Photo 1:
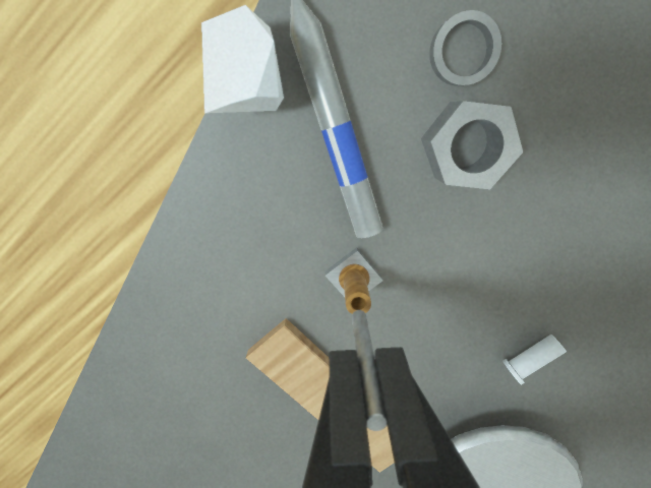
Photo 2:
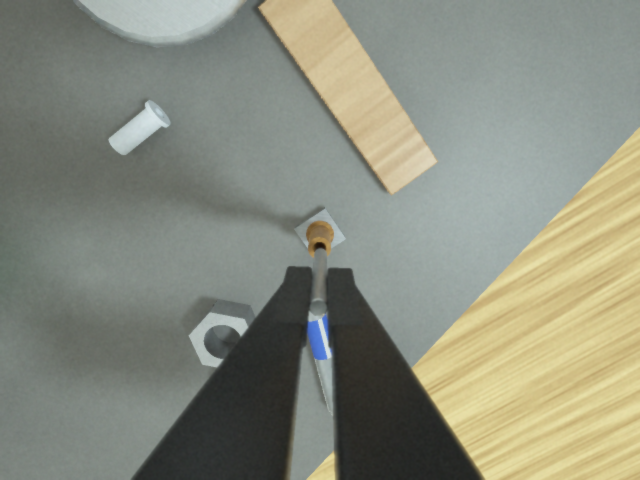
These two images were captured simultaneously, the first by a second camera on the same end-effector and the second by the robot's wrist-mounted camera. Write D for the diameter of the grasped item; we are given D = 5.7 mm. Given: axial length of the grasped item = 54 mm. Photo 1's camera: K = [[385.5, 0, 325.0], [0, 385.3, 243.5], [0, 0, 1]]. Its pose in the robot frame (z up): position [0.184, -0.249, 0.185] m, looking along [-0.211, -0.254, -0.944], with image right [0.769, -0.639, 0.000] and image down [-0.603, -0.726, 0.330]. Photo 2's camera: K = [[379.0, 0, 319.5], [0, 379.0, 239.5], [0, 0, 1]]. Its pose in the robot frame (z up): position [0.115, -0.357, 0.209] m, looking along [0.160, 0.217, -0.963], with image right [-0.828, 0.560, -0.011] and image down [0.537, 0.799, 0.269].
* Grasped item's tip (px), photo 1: [358, 316]
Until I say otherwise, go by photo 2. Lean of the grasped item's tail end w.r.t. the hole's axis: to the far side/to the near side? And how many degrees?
Near side, 1°
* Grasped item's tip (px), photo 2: [320, 254]
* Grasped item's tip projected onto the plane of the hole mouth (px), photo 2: [320, 248]
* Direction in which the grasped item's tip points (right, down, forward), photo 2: [0.01, -0.26, 0.97]
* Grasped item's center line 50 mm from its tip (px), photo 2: [318, 302]
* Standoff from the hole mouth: 10 mm
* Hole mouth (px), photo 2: [319, 248]
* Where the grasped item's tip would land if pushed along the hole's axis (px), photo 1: [357, 304]
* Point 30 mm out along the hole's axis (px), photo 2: [318, 271]
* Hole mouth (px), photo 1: [358, 304]
